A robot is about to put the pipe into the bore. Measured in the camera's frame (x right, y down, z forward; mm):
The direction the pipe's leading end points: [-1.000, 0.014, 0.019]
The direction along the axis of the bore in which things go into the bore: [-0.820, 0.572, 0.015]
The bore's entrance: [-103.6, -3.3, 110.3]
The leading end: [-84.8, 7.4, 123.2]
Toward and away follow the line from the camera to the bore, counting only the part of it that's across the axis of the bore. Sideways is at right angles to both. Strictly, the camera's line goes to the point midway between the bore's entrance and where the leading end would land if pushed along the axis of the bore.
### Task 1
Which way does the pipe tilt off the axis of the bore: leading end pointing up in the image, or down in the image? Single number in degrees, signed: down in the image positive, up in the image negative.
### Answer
-31

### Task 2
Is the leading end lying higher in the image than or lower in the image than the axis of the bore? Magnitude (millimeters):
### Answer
lower, 23.2 mm

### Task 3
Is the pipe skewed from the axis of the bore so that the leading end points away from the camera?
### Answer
yes

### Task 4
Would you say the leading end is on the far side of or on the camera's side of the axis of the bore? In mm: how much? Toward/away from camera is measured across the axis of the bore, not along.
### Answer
far side, 3.8 mm
